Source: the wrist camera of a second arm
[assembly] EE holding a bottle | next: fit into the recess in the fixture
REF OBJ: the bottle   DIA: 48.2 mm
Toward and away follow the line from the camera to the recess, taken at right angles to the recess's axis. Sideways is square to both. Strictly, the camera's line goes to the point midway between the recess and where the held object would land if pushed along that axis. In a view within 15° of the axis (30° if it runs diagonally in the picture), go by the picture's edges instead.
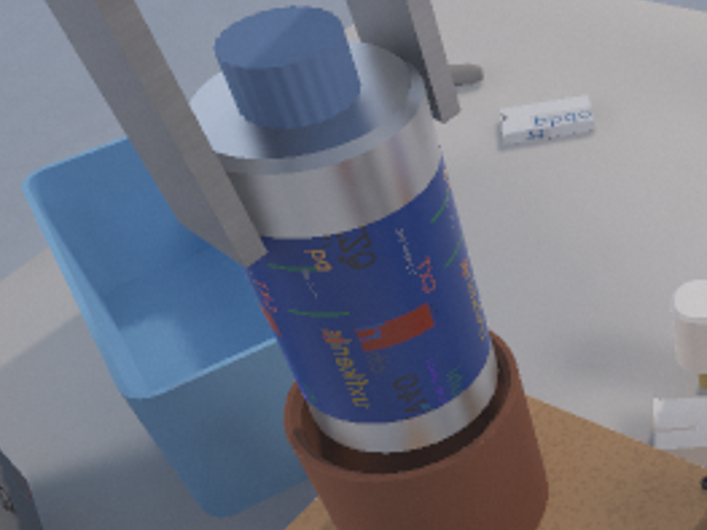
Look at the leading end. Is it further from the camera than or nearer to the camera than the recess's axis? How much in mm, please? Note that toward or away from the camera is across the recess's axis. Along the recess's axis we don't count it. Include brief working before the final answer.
Leading end at (407, 388), recess at (401, 391)
Gap along the axis ≈ 2.6 mm
Pushed straight in, it lands at (409, 395)
Its miss has a component of 7.4 px nearer to the camera
Scale that way ≈ 2.59 px/mm
Offset = 7.4 / 2.59 = 2.9 mm
So: 2.9 mm nearer
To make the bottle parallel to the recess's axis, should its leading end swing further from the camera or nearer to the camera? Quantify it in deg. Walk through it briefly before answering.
If it were straight, the bottle would be seen about 48° from end-on
It's seen about 48° from end-on
Its top leans 48 - 48 = 0°
So: 0 deg
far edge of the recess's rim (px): (377, 329)
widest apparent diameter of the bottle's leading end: 174 px
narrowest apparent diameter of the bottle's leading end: 115 px
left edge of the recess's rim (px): (300, 425)
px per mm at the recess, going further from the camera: 2.6
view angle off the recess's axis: 48 deg
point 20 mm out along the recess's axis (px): (378, 333)
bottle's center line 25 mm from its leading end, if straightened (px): (377, 314)
